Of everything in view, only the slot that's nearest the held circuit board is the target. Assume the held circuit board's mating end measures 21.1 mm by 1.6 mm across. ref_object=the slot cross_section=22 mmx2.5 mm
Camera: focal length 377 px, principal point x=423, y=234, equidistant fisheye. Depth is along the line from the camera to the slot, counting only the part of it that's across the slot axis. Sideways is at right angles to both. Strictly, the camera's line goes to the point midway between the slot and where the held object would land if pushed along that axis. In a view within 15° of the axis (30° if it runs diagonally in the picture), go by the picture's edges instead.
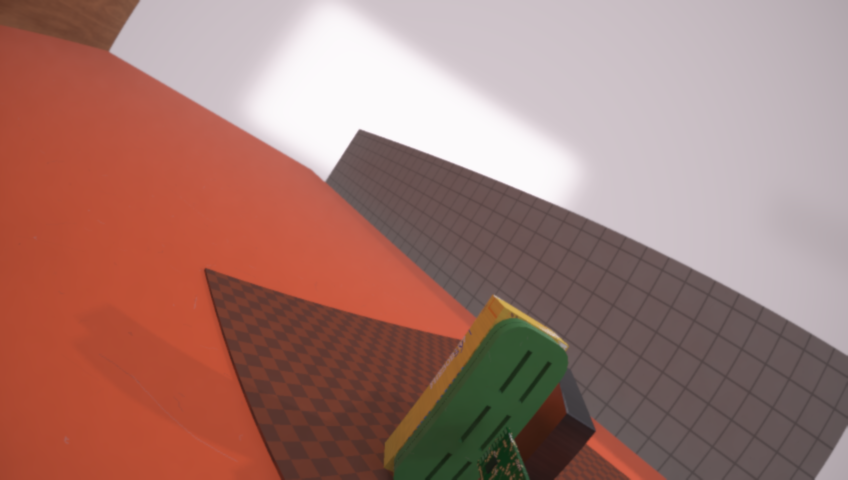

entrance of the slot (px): x=494, y=433
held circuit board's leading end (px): x=492, y=445
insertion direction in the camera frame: [-0.05, -0.10, 0.99]
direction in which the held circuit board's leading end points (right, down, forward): [0.01, -0.02, 1.00]
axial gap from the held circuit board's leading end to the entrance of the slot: 7.7 mm
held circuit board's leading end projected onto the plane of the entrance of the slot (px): x=489, y=435
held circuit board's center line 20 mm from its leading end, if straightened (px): x=503, y=474
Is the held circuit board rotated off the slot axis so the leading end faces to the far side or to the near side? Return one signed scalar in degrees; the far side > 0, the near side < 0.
5
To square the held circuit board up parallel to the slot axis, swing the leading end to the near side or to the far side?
near side
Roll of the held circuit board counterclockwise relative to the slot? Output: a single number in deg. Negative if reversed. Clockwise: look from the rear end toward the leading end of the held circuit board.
0
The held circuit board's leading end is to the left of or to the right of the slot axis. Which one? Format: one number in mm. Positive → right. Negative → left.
-2.4
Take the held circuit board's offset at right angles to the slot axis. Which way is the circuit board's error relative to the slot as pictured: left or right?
Left
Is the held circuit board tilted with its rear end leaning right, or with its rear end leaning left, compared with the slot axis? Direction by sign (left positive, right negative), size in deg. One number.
2
